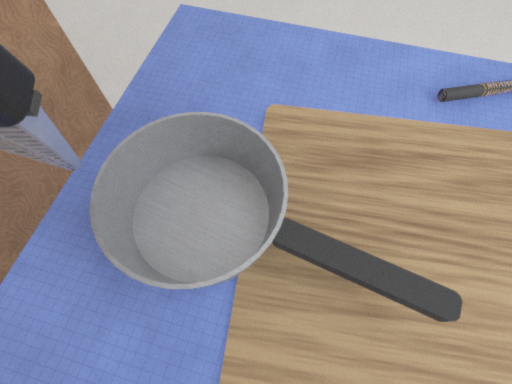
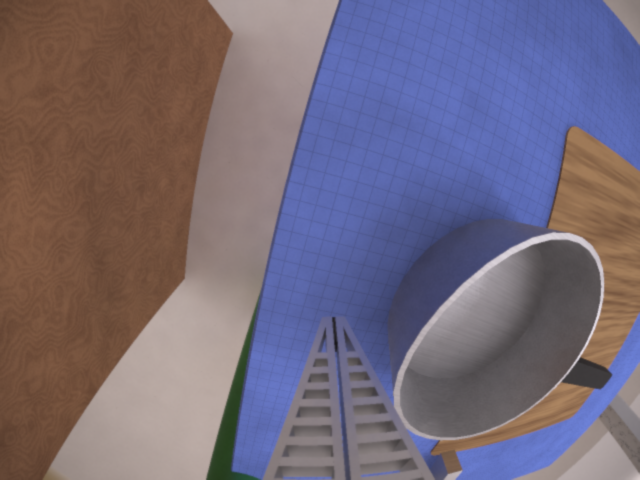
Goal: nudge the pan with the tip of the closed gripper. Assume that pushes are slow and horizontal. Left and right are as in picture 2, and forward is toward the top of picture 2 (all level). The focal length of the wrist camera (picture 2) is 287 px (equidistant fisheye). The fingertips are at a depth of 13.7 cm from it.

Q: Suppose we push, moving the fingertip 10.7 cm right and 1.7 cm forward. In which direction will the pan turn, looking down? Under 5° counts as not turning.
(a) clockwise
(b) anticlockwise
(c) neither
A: a

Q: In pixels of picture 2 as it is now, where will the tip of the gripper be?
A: (520, 280)

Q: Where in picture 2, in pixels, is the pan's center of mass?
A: (496, 328)
